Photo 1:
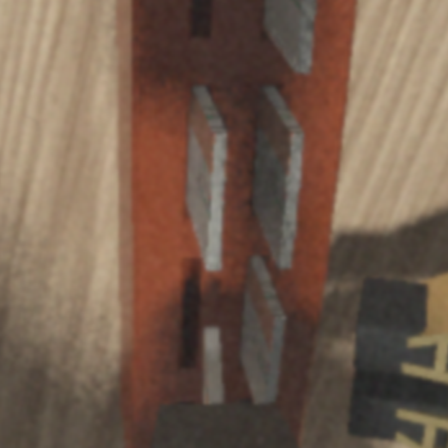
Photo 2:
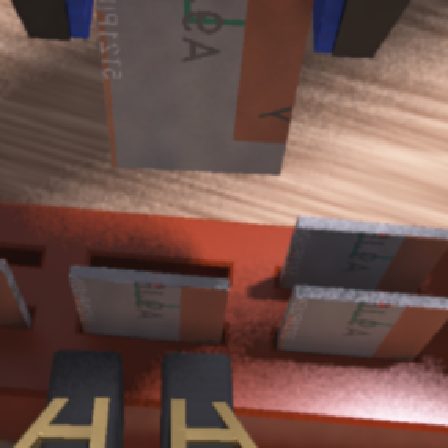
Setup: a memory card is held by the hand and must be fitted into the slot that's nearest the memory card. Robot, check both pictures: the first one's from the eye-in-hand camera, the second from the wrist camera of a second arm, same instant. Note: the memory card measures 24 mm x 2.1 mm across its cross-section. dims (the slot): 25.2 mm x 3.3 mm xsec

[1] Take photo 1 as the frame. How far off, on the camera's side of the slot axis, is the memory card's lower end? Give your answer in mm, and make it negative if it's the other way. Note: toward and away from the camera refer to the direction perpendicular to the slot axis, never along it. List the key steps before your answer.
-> Photo 1: leading end at [210, 387], slot at [191, 317]
Photo 2: leading end at [196, 166], slot at [159, 267]
Let g be the gap along the axis, d the offset away from photo 1's camera, and s the offset to the right in photo 1
s ≈ 0.2 mm
In photo 1 it looks 11.9 mm out along the axis: 0.57 g + 0.82 d = 11.9
In photo 2 it looks 5.7 mm across the axis (right is positive): -0.99 d + 0.12 s = 5.7
Solving: g = 29.1 mm, d = -5.7 mm
Answer: 5.7

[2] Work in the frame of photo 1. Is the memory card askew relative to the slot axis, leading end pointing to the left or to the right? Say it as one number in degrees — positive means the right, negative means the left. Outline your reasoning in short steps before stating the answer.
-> Leading end at [210, 387]
10 mm back along its center line: [212, 427]
If it were straight, that would be at [220, 427]
The difference has a component of 7.8 px to the left
At about 6.42 px/mm, that's 7.8 / 6.42 = 1.2 mm
Its back end leans asin(1.2 / 10) = 7° that way, so its leading end points to the right
Answer: 7

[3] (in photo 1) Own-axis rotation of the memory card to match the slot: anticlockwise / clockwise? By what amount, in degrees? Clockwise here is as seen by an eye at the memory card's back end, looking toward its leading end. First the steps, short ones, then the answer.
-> Across its leading end, its midline runs from [203, 387] to [216, 387]
Matched to the slot, that would run from [203, 387] to [216, 388]
So it's rolled about 2° anticlockwise
Answer: 2° clockwise
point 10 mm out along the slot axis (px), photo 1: [199, 347]
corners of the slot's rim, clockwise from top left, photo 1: [185, 260], [202, 260], [197, 369], [181, 370]
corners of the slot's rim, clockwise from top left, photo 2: [90, 253], [229, 265], [228, 281], [87, 269]
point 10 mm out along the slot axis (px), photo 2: [158, 239]
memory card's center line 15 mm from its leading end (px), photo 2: [200, 83]
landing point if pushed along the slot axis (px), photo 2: [191, 263]
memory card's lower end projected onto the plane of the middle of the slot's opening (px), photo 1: [186, 292]
